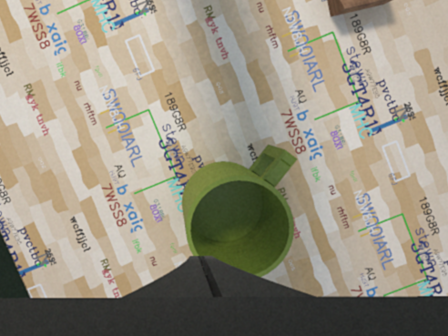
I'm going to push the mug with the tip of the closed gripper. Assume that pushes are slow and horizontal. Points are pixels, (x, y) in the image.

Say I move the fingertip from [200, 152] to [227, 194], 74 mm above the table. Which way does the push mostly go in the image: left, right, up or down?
down

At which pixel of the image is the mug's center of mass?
[233, 206]

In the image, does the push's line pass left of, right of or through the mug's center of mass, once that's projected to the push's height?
Through it

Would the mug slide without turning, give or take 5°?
Yes
